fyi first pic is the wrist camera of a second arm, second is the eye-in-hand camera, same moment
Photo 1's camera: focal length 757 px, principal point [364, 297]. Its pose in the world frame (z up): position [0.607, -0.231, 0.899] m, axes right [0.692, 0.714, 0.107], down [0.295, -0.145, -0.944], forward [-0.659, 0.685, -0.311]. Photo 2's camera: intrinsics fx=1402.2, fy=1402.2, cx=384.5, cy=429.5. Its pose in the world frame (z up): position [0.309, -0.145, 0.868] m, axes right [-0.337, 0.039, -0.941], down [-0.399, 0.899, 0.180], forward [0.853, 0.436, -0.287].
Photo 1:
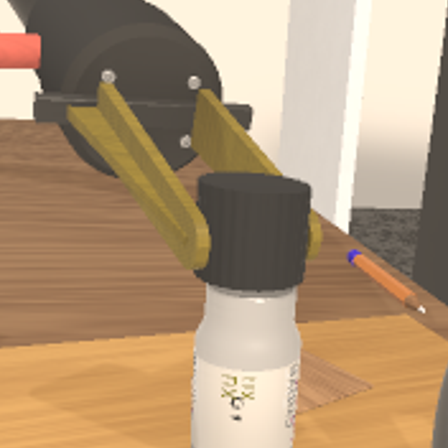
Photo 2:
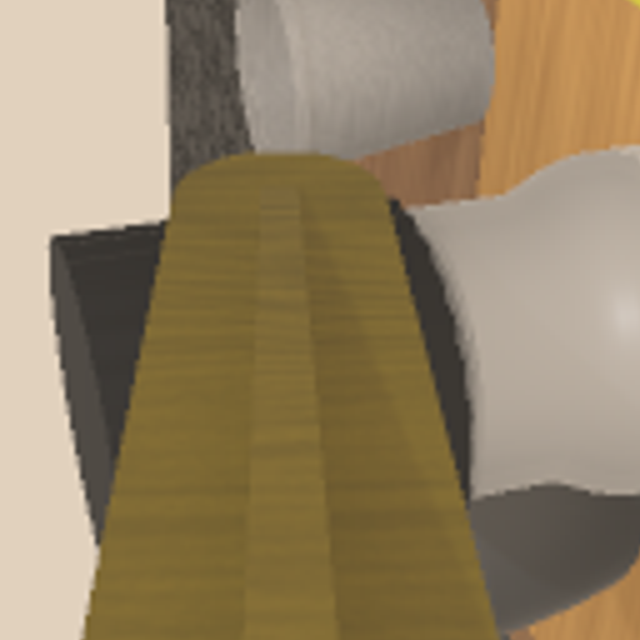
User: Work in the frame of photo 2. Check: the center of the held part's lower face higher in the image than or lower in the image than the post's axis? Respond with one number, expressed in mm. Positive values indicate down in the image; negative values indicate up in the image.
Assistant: 1

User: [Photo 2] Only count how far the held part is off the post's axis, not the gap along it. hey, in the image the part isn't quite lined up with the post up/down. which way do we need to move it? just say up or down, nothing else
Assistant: up

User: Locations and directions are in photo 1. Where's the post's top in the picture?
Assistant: [252, 284]

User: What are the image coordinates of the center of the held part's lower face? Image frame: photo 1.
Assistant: [249, 274]

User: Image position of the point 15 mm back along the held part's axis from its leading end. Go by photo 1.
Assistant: [252, 228]

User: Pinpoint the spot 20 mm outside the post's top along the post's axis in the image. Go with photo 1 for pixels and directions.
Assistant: [256, 222]

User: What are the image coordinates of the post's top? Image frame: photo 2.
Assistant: [419, 358]

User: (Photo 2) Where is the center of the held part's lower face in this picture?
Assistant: [401, 375]

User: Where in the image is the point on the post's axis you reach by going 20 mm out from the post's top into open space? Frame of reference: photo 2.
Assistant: [214, 394]

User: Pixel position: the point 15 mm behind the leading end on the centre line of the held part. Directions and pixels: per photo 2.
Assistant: [246, 403]

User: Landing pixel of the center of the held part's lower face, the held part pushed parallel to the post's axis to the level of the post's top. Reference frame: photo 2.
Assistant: [427, 370]

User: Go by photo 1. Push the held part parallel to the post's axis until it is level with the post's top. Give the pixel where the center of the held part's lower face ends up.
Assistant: [249, 282]
